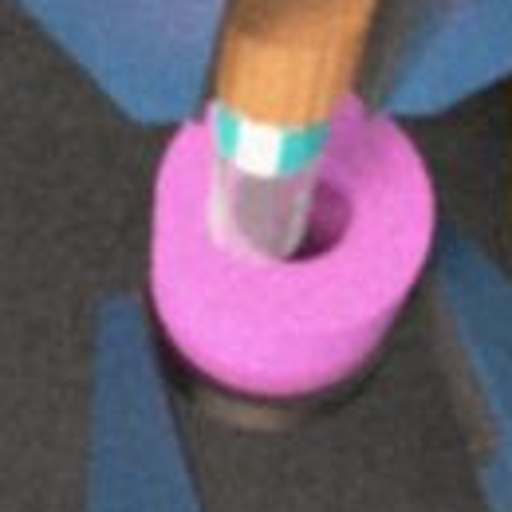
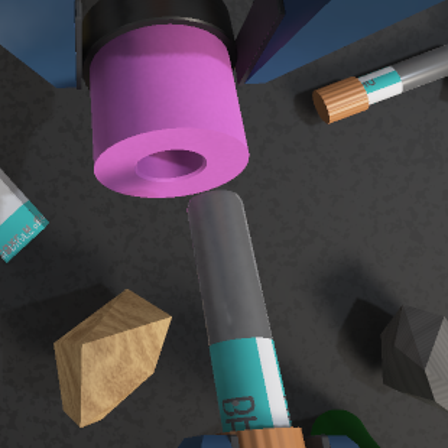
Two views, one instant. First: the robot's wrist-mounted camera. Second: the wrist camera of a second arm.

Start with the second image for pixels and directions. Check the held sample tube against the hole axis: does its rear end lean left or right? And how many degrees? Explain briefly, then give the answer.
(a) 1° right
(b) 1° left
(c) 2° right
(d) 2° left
Leading end at [213, 200]
30 mm back along its center line: [256, 428]
If it were straight, that would be at [250, 428]
The difference has a component of 6.7 px right
At about 8.44 px/mm, that's 6.7 / 8.44 = 0.8 mm
Its rear end leans asin(0.8 / 30) = 2° that way, so its leading end points left
Answer: c

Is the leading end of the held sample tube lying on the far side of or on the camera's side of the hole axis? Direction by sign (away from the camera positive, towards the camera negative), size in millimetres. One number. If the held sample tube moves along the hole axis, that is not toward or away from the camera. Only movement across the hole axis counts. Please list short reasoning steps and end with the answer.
The second image: leading end at [213, 200], hole at [170, 166]
The first image: leading end at [256, 222], hole at [294, 203]
Let g be the gap along the axis, d the offset away from the second image's camera, and s the offset to the right in the second image
s ≈ 5.8 mm
In the second image it looks 5.6 mm out along the axis: 0.9 g + 0.44 d - 0.01 s = 5.6
In the first image it looks -2.6 mm across the axis (right is positive): -0.68 d - 0.74 s = -2.6
Solving: g = 7.5 mm, d = -2.5 mm
Answer: -2.5

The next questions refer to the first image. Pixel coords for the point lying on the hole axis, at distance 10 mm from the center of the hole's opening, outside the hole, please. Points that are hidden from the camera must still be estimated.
[306, 159]

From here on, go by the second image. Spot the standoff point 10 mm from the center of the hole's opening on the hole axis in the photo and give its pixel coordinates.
[177, 225]

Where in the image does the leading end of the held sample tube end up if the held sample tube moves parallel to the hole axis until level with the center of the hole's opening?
[206, 155]

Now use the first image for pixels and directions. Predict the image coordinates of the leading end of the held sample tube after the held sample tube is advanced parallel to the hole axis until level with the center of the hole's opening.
[249, 253]
